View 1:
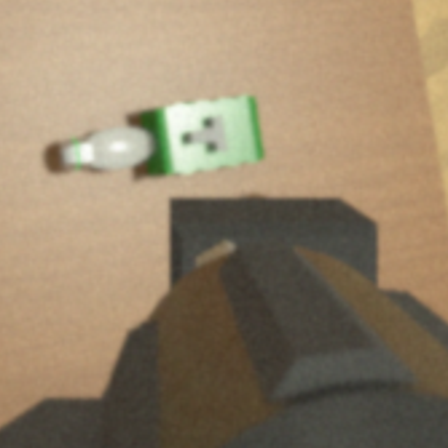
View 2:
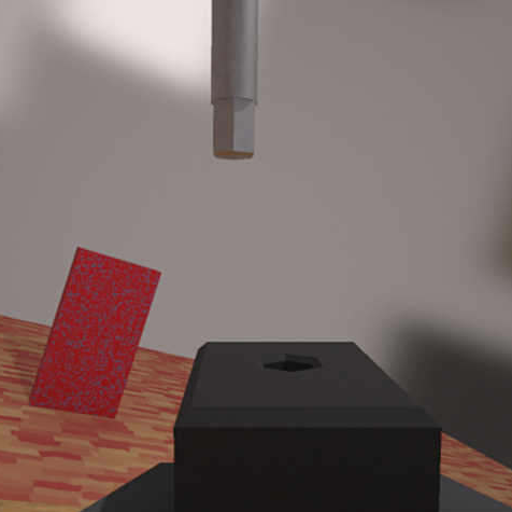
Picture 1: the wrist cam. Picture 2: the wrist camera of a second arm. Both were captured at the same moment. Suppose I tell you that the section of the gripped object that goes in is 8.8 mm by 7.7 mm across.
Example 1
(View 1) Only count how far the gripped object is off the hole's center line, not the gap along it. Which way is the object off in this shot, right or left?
It's off to the left.

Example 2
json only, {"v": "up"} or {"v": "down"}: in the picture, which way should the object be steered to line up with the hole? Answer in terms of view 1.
{"v": "down"}

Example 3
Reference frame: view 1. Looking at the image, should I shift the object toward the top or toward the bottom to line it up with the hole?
Shift it toward the bottom of the image.
